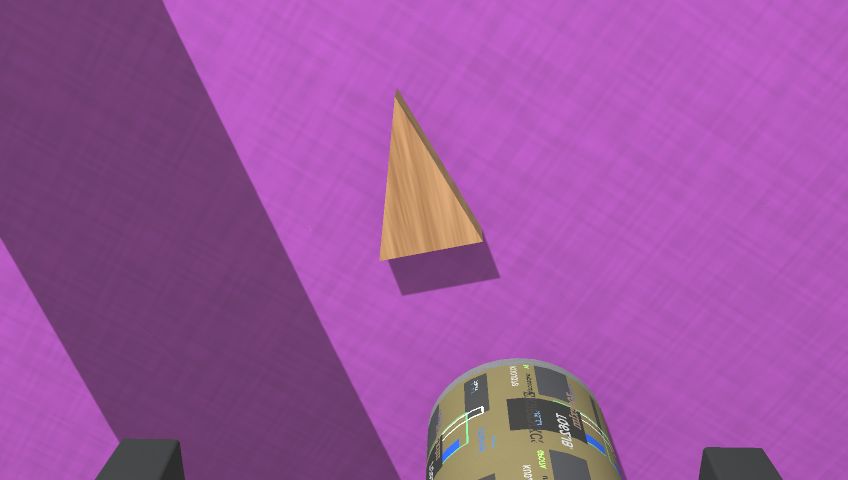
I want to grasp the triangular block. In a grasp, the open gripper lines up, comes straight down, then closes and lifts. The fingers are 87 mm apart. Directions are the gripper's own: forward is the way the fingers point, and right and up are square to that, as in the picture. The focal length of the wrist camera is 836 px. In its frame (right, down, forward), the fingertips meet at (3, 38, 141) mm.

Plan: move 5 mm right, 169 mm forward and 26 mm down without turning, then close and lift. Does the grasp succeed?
Yes

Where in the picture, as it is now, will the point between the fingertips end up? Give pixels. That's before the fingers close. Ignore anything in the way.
(456, 226)

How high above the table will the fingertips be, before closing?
8 mm
